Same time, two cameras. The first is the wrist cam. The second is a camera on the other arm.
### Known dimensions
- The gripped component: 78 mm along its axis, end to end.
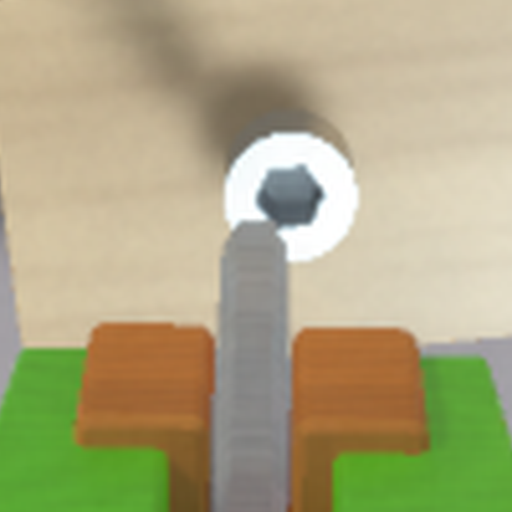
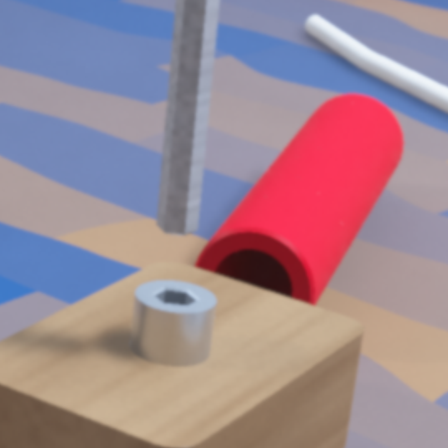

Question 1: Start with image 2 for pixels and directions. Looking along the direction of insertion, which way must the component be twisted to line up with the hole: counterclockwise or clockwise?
counterclockwise
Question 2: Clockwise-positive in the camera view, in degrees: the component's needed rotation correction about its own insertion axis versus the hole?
-7°
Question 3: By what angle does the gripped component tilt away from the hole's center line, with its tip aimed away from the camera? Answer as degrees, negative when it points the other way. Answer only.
-1
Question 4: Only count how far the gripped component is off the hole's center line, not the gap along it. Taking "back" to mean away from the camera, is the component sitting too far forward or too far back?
too far forward
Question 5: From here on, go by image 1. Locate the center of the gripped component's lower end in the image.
(255, 246)
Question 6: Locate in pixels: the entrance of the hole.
(290, 197)
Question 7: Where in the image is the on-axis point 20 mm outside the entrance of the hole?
(292, 291)
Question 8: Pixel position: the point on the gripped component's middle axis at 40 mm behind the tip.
(251, 452)
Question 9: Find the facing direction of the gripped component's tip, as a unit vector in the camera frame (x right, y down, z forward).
[0.03, -0.37, 0.93]
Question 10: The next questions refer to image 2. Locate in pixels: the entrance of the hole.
(175, 296)
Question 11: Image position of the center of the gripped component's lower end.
(176, 229)
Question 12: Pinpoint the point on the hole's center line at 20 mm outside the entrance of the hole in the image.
(196, 121)
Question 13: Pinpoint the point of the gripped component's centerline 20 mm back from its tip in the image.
(193, 46)
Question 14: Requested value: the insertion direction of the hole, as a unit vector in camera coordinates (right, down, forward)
[-0.08, 0.93, 0.35]
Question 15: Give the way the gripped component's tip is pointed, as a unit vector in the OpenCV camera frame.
[-0.06, 0.94, 0.34]
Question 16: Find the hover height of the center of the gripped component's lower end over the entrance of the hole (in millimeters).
8.6 mm
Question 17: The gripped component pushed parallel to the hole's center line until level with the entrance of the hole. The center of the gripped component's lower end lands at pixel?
(168, 303)
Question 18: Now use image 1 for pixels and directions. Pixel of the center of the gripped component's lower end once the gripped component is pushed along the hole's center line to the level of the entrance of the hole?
(256, 207)
